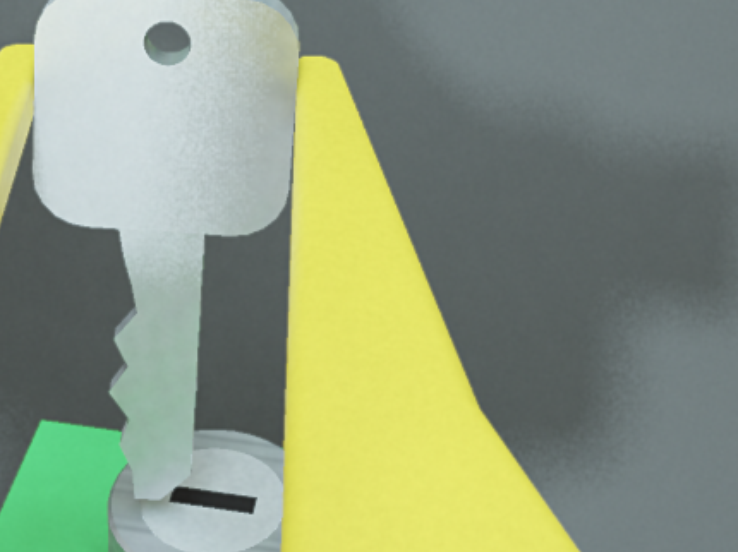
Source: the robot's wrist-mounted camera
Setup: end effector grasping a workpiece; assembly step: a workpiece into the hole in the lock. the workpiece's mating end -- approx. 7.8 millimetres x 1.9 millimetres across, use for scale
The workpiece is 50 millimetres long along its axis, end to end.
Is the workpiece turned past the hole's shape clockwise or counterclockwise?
counterclockwise

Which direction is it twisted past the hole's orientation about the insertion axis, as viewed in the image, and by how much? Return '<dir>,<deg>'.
counterclockwise,8.4

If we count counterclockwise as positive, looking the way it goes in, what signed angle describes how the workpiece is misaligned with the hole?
8.4°

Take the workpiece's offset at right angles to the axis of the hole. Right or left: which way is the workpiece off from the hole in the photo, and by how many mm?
Left, 6.1 mm

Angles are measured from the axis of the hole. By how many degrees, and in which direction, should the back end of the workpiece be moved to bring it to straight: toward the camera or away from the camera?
7.1°, toward the camera

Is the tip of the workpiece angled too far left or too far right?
Too far left

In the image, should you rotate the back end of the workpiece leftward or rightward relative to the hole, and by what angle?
Leftward, 2.2°
